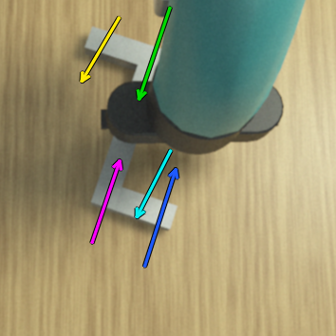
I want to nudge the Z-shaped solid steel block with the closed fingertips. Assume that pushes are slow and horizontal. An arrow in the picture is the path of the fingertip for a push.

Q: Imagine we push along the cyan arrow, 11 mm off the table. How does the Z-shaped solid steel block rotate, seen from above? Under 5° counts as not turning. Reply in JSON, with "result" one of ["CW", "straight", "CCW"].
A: {"result": "CW"}
